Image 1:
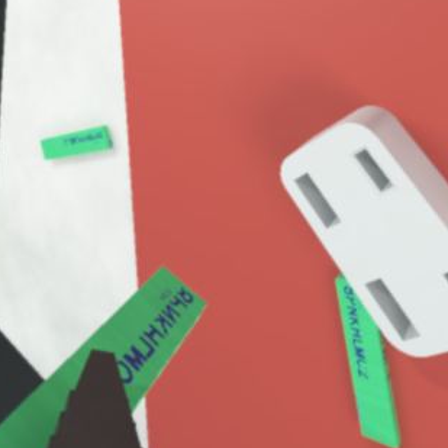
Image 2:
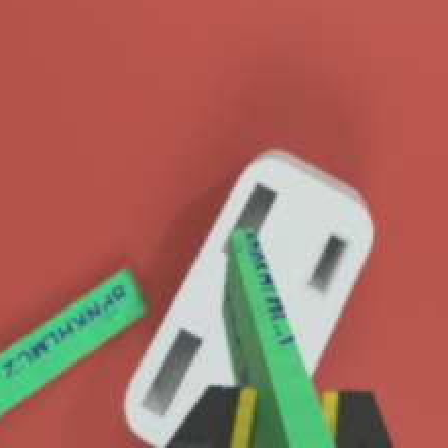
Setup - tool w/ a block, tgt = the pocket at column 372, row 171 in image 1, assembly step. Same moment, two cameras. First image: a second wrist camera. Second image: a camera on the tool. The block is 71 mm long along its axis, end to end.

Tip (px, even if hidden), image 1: (181, 289)
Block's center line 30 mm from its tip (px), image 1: (126, 354)
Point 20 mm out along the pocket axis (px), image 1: (355, 192)
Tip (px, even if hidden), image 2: (237, 268)
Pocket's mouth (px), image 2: (327, 264)
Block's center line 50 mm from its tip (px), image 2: (284, 440)
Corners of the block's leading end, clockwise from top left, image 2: (232, 232), (249, 231), (242, 304), (225, 306)
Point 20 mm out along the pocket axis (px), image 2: (327, 284)
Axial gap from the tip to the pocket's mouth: 84 mm
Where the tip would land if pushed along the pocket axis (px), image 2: (269, 193)
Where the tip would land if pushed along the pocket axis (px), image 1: (304, 177)

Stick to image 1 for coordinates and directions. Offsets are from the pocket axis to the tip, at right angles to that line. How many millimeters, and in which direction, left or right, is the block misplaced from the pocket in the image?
26 mm, left

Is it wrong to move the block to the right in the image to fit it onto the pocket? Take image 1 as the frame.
No

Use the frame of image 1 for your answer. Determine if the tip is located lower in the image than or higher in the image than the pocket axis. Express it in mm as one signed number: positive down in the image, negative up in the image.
10

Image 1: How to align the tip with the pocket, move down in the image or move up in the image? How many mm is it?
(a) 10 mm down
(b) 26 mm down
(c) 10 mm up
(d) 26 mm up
c

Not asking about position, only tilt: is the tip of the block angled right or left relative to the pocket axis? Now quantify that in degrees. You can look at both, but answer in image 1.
Left, 13°

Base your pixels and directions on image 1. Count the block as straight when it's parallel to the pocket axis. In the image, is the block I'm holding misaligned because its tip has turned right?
No

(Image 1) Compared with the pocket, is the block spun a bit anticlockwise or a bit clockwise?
anticlockwise

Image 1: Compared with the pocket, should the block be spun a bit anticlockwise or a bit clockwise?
clockwise

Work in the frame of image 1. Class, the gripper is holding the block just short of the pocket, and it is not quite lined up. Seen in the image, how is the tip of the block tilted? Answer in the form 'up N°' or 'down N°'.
down 10°

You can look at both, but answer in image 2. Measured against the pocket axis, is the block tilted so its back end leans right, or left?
Right

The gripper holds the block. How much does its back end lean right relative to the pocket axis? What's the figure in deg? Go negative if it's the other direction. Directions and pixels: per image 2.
14
